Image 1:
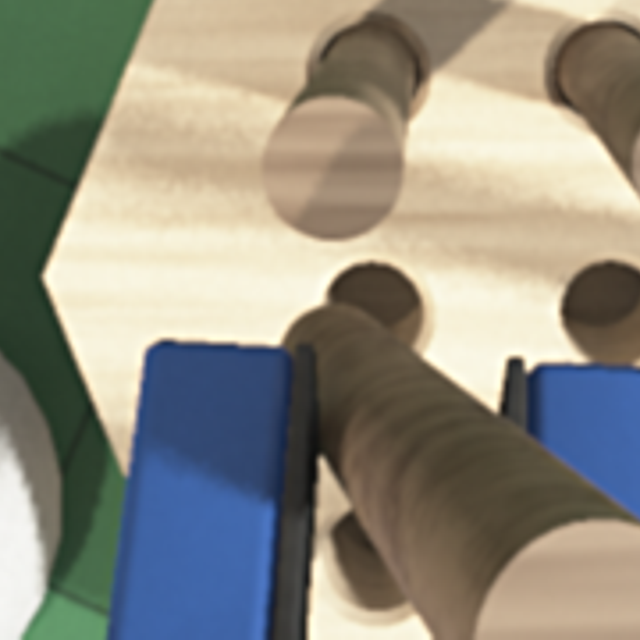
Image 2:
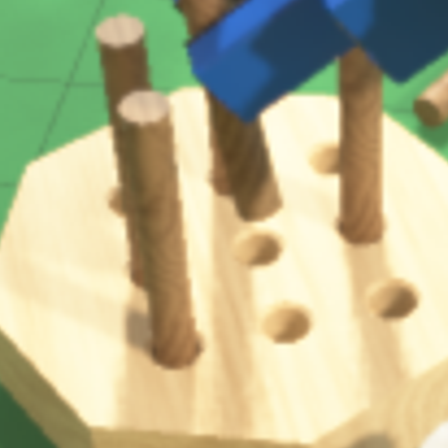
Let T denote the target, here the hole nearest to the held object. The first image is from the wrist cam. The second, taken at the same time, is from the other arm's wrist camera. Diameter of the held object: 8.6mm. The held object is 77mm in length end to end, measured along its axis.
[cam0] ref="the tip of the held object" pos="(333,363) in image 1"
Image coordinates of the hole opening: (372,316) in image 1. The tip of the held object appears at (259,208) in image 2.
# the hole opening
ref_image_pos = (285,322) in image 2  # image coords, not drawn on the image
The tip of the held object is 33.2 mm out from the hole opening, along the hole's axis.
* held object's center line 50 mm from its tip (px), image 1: (454,496)
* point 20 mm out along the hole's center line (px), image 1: (363,372)
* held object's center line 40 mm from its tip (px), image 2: (209,15)
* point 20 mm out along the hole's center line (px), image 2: (281,249)
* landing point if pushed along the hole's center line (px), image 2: (267,333)
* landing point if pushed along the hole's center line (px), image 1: (353,271)

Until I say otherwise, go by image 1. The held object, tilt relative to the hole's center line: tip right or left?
left

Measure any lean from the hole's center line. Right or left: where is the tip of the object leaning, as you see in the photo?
left

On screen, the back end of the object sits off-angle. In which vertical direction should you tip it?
Down

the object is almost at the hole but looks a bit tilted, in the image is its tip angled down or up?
its tip is angled down.

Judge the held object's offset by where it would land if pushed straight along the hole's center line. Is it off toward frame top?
Yes

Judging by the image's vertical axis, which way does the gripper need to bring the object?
Down

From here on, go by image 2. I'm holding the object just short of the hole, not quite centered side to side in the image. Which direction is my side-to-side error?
Leftward.

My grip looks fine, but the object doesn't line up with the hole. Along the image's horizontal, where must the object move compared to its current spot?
To the right of it.

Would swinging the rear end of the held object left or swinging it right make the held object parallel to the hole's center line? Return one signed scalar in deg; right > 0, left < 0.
9

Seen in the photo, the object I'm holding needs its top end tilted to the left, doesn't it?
No
